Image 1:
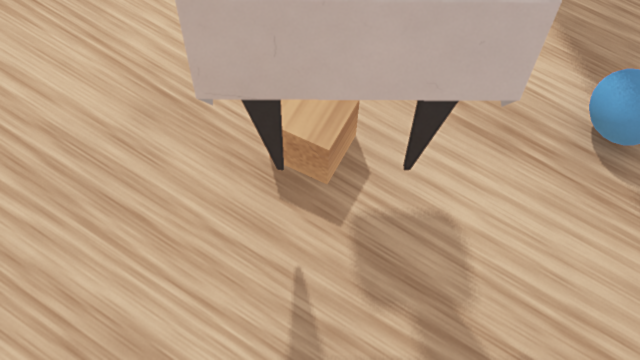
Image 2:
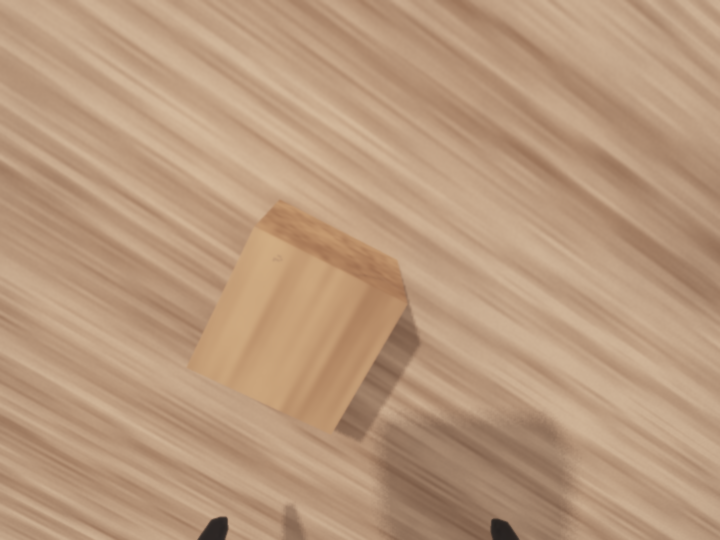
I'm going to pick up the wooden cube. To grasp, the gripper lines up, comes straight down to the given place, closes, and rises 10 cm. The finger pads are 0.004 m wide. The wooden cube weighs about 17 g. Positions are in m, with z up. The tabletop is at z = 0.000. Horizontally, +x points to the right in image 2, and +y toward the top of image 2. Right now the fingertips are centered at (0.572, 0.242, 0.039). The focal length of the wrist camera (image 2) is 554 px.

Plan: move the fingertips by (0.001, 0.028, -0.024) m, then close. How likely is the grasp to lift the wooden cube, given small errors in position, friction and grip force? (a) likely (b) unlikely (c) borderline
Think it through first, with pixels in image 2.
Open fingertips: (250, 333) and (479, 335)
Their height above the table: 0.016 m
Way in: a finger hits the wooden cube at (225, 358).
Answer: b

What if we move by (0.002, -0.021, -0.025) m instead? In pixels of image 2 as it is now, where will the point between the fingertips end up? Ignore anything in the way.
(368, 525)

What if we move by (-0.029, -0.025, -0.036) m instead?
(249, 504)
